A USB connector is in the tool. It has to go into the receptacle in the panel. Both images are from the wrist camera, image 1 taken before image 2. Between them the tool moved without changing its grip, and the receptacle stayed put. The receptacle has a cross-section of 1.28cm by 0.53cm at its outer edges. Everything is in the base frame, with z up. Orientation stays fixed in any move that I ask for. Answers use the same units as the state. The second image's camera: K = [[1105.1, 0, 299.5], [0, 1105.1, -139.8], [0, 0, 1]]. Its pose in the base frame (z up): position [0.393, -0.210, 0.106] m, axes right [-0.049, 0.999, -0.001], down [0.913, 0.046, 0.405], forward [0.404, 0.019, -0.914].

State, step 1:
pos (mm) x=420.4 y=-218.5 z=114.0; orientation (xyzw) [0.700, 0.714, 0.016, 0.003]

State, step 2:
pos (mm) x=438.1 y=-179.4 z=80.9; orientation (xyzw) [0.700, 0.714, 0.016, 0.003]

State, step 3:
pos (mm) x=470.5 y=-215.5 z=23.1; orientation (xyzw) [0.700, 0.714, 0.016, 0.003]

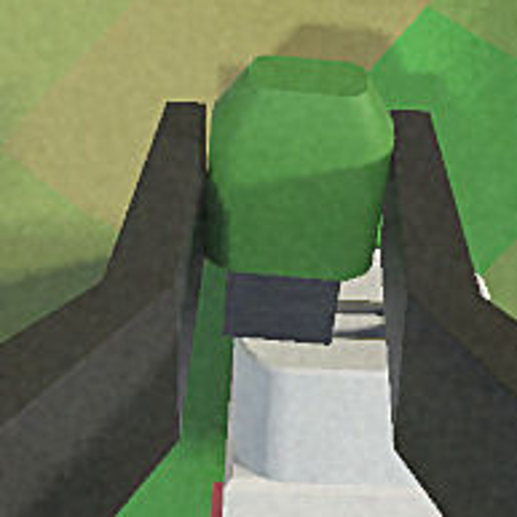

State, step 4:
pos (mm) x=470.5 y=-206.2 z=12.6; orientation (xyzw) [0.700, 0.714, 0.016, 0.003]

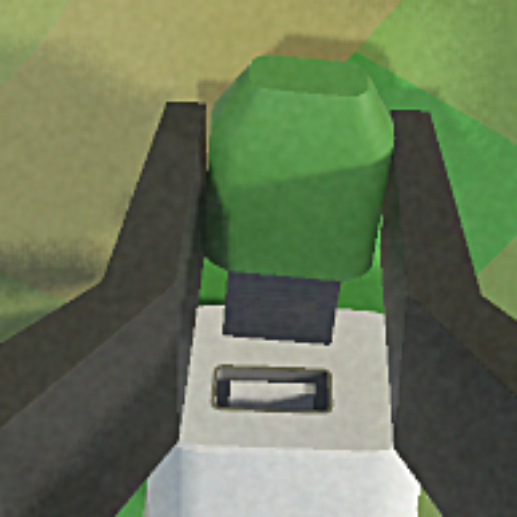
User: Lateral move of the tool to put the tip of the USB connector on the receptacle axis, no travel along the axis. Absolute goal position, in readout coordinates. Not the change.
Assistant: x=470.5 y=-206.4 z=13.6

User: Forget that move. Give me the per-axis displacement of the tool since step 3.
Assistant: x=0.0 y=9.3 z=-10.5
